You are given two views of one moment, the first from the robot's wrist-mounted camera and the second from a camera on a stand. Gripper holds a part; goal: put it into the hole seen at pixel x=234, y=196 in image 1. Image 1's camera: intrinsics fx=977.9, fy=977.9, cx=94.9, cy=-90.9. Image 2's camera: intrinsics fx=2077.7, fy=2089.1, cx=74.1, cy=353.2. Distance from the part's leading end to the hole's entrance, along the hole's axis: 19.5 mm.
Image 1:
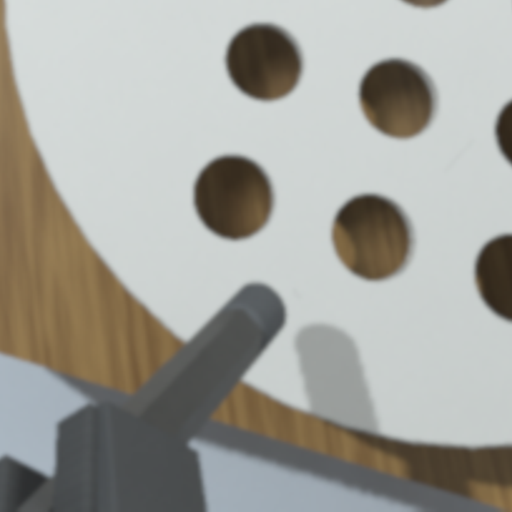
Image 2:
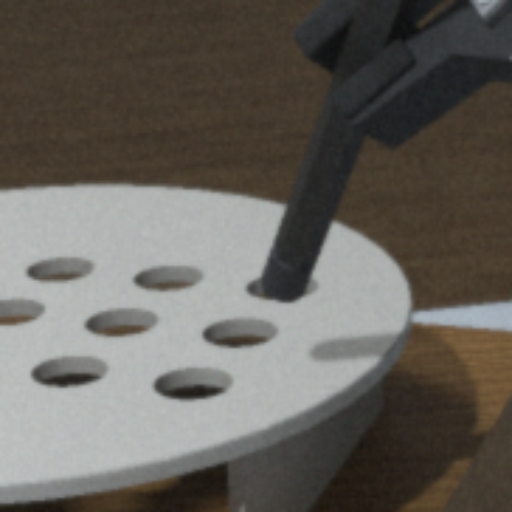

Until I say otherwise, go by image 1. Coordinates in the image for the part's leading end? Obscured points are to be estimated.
(262, 307)

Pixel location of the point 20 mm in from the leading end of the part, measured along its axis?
(217, 356)

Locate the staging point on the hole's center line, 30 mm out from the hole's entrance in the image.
(258, 189)

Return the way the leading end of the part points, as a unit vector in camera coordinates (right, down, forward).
[0.49, -0.02, 0.87]

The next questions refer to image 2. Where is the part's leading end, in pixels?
(282, 287)

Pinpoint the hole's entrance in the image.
(193, 383)

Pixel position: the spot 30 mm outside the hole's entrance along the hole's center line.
(183, 241)

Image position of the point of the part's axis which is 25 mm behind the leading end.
(312, 205)

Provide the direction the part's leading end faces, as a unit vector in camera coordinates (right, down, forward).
[-0.15, 0.58, 0.80]

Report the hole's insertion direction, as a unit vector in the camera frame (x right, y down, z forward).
[0.08, 0.92, 0.38]

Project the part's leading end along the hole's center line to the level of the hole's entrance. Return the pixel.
(286, 379)

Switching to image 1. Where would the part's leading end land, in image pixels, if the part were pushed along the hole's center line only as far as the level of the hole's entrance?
(245, 300)

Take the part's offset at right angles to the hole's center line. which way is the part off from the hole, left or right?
right

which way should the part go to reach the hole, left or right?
left

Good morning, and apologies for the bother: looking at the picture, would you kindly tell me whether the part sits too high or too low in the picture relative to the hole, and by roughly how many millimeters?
Too low, by 18.5 mm

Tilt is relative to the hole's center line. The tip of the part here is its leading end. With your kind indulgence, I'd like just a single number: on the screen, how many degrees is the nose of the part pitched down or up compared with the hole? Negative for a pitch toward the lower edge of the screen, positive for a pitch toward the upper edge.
+17°

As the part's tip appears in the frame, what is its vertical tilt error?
Tip tilted up

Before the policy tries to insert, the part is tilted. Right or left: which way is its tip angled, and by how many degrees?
Right, 29 degrees

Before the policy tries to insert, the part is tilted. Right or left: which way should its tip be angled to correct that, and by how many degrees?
Left, 29 degrees

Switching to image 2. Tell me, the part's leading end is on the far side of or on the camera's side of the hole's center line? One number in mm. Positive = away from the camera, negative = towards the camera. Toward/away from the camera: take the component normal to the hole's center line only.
-0.6
